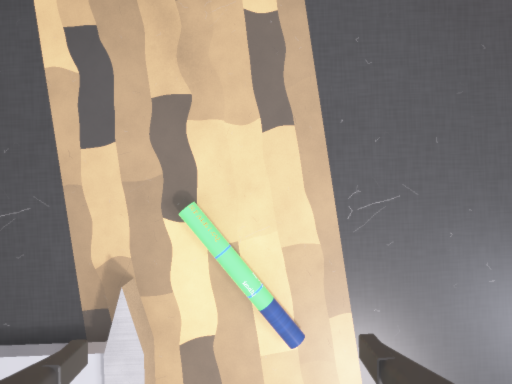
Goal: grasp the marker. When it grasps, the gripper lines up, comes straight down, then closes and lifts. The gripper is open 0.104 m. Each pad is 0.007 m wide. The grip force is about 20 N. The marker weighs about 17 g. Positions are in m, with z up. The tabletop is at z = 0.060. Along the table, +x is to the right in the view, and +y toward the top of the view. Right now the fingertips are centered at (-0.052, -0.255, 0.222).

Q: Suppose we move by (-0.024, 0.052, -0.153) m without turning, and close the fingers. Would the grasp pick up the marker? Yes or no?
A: No

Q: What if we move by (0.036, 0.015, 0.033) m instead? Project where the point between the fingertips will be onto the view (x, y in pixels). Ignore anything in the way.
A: (337, 347)

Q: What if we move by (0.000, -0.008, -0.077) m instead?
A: (232, 306)

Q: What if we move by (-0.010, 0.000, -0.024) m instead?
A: (206, 326)

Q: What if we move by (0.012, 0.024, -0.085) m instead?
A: (252, 250)

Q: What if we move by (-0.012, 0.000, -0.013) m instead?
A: (197, 335)

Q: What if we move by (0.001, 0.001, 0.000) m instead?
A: (226, 345)

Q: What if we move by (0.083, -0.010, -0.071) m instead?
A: (373, 312)
